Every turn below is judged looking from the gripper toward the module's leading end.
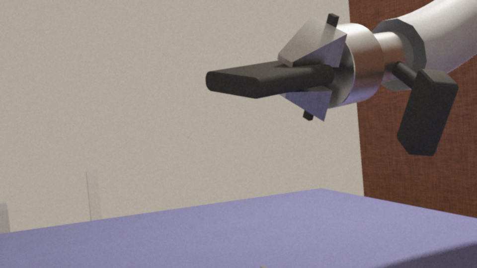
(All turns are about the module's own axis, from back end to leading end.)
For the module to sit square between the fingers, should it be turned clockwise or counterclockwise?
Counterclockwise
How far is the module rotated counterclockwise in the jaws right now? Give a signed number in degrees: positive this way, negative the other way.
-19
